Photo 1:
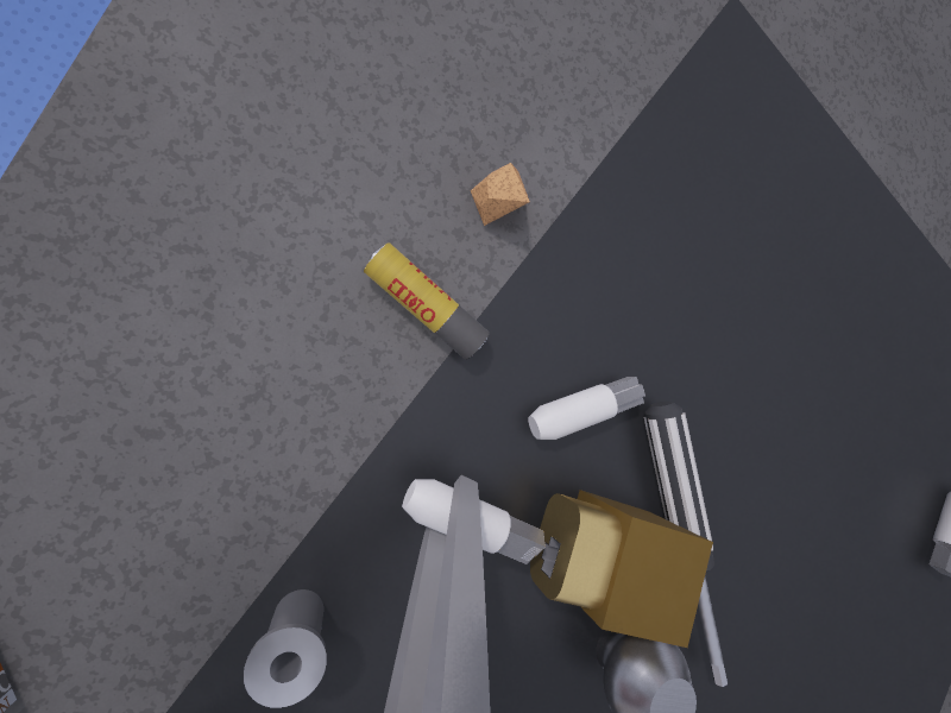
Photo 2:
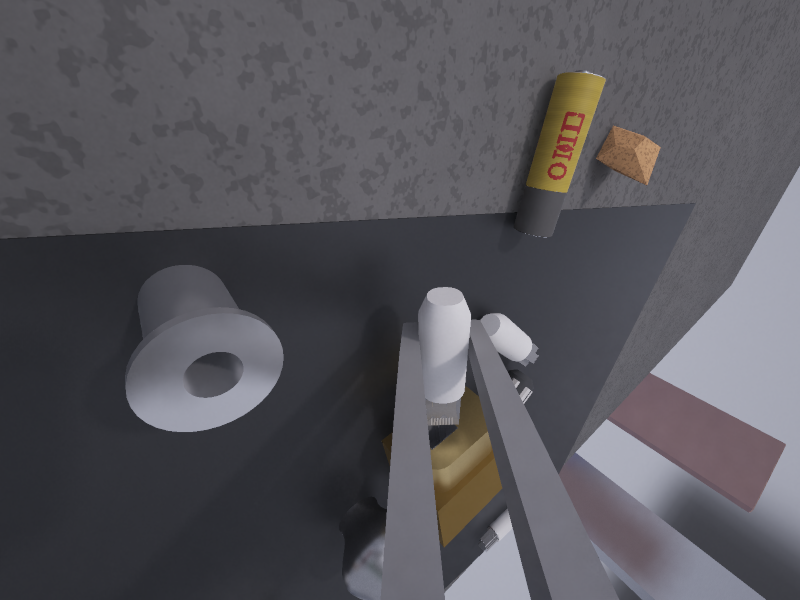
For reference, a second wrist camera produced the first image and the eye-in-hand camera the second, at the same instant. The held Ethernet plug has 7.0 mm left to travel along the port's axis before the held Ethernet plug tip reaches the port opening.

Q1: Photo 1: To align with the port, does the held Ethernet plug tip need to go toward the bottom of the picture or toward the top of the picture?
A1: Down

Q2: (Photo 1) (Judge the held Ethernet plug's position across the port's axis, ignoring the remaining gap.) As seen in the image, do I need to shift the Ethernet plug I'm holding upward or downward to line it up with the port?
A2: downward

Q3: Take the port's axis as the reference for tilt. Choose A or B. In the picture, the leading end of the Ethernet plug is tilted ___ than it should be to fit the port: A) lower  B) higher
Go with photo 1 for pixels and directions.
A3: A

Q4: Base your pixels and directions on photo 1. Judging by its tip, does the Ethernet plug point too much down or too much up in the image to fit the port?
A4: down

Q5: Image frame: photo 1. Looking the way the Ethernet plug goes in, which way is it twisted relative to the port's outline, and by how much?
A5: Clockwise, 35.7°

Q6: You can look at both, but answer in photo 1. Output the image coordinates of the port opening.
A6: (550, 556)

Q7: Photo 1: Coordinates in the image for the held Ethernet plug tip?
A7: (535, 547)

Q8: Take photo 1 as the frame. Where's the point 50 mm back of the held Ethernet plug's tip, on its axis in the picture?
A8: (410, 494)

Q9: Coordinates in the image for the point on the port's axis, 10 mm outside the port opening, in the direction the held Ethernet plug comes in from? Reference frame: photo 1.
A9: (526, 550)

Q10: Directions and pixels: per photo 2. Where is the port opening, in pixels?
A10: (438, 431)

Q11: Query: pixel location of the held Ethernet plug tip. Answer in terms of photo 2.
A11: (440, 417)

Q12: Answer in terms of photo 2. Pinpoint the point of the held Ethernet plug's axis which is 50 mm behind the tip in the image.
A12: (444, 297)

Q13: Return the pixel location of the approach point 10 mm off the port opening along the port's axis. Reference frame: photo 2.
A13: (436, 415)

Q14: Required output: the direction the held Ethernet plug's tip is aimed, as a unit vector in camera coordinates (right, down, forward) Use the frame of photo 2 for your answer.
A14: [0.04, 0.83, 0.55]

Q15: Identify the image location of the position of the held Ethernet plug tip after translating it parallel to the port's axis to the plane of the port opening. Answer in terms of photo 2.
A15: (441, 428)

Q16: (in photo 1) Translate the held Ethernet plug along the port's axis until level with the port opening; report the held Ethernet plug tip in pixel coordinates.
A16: (552, 552)

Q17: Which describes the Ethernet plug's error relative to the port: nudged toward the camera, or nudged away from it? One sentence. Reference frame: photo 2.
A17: It's nudged away from the camera.

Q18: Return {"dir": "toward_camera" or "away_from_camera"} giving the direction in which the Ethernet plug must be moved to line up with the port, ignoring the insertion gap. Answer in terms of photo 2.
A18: {"dir": "toward_camera"}
